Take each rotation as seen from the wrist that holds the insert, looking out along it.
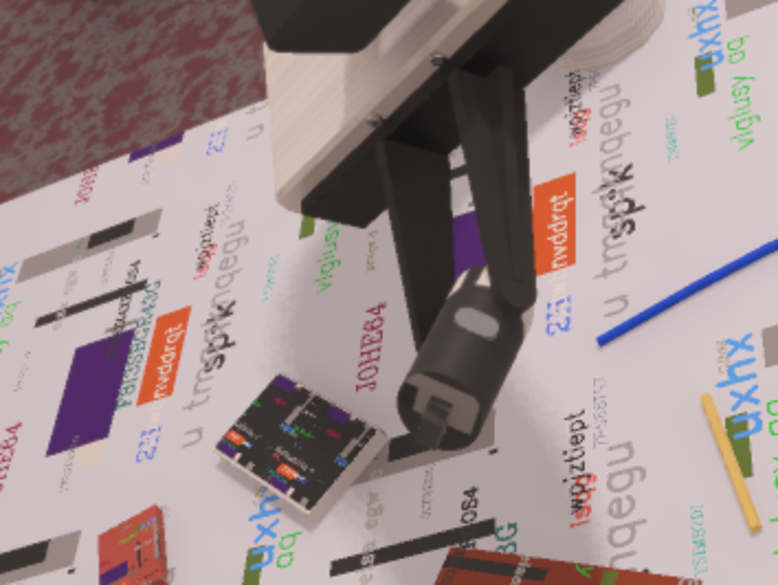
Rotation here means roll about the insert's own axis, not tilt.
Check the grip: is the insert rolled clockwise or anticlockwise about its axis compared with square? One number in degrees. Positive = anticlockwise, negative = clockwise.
-25
